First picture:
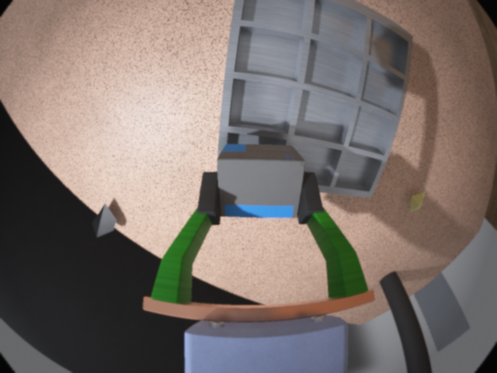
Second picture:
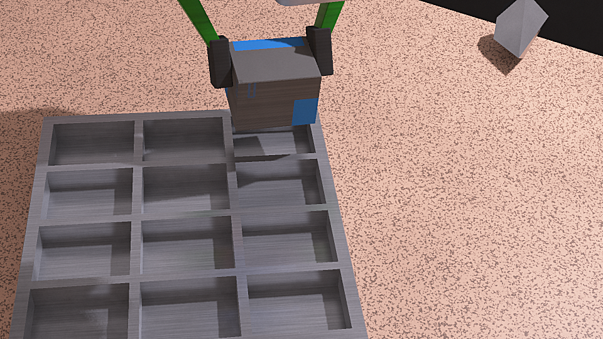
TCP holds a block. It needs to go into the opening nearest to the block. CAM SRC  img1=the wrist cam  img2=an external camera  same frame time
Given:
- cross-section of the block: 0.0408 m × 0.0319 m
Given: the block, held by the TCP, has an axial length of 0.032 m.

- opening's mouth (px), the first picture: [254, 157]
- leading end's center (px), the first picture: [258, 168]
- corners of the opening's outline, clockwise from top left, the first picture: [227, 132], [286, 140], [277, 180], [224, 174]
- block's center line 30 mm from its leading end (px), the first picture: [260, 189]
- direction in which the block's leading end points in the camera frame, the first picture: [0.04, -0.43, 0.90]
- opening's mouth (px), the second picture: [272, 134]
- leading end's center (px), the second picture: [269, 106]
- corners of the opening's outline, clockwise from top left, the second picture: [230, 116], [307, 113], [315, 152], [234, 156]
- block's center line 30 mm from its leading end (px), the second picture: [273, 61]
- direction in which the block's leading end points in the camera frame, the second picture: [-0.09, 0.69, 0.72]
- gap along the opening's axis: 19 mm
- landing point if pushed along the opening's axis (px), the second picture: [268, 134]
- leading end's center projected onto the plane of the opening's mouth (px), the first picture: [257, 157]

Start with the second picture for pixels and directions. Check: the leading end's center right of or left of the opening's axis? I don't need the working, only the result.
left

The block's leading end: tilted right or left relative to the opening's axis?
left

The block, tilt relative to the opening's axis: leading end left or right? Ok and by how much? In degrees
left, 3°

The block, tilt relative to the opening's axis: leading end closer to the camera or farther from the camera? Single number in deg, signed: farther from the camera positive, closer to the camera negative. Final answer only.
4

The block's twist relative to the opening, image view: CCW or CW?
CCW

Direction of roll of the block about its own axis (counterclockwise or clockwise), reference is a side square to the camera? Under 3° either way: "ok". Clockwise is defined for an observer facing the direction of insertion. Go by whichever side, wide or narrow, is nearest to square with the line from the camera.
counterclockwise
